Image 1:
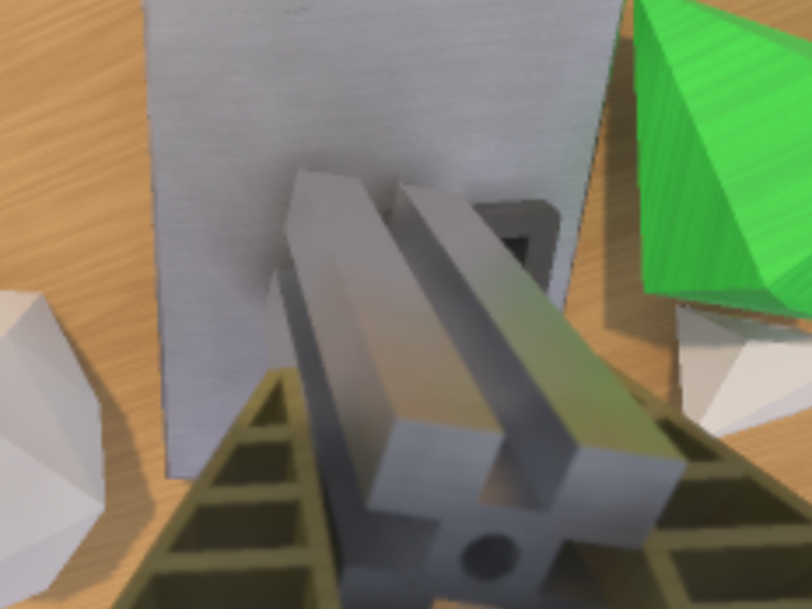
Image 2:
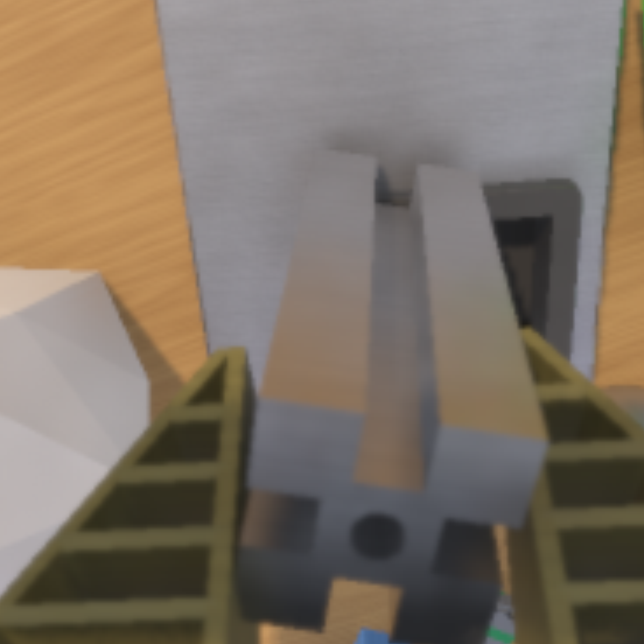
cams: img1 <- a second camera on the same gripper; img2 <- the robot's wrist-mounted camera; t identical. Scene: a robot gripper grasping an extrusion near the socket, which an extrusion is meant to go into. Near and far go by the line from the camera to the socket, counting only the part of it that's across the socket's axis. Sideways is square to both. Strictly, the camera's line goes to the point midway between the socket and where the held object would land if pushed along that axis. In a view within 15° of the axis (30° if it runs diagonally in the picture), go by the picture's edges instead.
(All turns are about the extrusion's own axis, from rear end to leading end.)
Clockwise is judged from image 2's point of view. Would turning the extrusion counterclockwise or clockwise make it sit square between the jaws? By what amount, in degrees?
Counterclockwise, 12.4 deg

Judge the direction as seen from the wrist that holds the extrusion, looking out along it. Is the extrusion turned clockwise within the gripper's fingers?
Yes
